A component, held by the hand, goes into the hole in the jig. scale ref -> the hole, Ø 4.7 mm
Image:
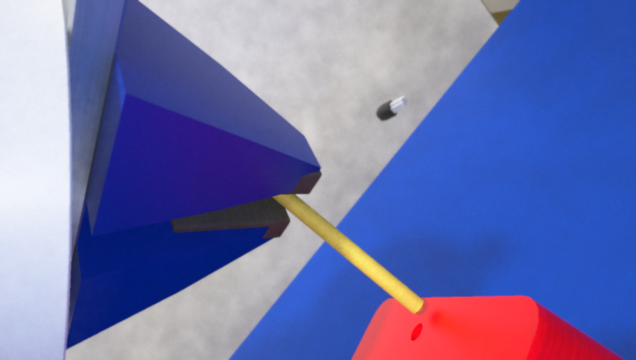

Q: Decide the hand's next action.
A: Swing the component's back end 7° toward the bottom of the picture and 4° to the near side, pivoting on its leading end. Shift the component 0.005 m toward the bottom of the picture. Then guide it straight in.
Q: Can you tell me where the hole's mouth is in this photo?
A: x=416, y=332
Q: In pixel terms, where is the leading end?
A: x=420, y=308
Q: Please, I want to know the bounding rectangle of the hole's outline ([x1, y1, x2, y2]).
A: [410, 323, 422, 340]
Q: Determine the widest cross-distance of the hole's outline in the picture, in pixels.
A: 20
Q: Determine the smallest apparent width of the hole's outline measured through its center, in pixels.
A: 8
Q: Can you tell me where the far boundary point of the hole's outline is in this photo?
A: x=413, y=329
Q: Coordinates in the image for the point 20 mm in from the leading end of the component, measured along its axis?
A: x=357, y=256
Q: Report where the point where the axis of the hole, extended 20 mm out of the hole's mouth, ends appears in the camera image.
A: x=348, y=288
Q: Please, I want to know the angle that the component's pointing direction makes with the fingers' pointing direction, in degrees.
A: 52
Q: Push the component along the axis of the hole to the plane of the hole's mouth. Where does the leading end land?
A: x=426, y=312
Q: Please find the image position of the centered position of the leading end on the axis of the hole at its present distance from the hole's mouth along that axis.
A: x=409, y=327
